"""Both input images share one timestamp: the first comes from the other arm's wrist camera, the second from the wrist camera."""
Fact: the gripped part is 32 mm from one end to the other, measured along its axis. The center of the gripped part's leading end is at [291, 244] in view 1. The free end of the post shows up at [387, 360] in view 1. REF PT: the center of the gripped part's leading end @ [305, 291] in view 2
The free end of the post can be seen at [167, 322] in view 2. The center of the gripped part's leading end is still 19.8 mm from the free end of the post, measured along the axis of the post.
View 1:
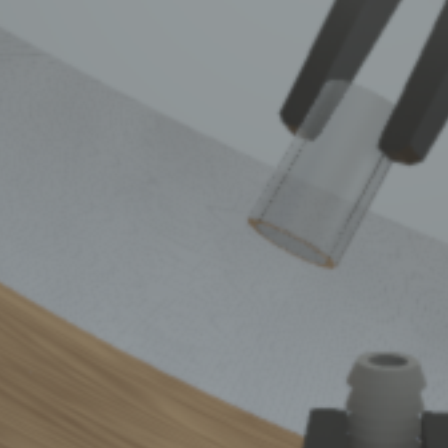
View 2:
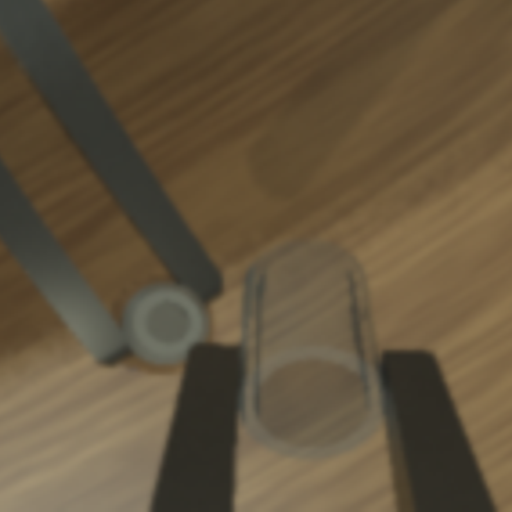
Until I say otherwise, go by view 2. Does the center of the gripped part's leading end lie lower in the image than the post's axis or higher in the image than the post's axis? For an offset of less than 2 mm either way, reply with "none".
higher
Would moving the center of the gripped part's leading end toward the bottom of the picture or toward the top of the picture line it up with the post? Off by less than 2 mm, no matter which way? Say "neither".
down
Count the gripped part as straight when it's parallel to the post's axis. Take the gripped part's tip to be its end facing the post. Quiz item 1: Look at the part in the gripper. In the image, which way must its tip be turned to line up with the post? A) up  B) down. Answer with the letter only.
B
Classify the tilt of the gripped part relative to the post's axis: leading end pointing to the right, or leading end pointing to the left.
right
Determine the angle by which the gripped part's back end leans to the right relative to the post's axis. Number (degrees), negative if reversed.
-6
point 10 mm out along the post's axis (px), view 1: [390, 309]
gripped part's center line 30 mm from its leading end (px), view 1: [363, 114]
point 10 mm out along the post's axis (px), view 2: [171, 321]
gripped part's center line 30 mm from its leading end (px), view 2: [312, 397]
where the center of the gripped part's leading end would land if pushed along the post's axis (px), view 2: [286, 297]
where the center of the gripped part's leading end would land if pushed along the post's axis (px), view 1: [286, 343]
